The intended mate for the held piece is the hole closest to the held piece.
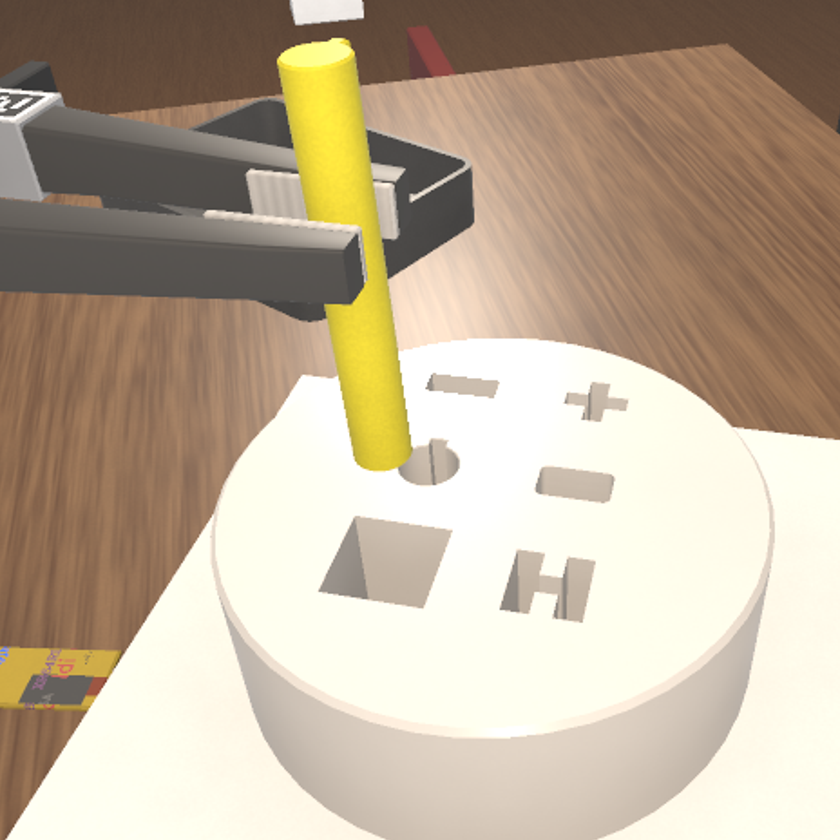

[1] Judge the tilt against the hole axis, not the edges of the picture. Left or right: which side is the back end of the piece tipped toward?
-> Left
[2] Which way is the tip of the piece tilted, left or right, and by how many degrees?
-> Right, 2 degrees
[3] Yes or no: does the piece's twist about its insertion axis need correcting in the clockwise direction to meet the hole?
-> No
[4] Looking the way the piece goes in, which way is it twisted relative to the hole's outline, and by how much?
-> Clockwise, 9°
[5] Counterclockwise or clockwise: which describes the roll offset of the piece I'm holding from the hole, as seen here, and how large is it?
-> Clockwise, 9°.
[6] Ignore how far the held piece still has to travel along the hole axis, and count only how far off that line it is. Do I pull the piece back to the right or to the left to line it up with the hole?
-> right
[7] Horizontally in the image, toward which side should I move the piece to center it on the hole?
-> The right.
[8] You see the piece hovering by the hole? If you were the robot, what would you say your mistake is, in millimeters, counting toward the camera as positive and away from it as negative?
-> -3.1 mm
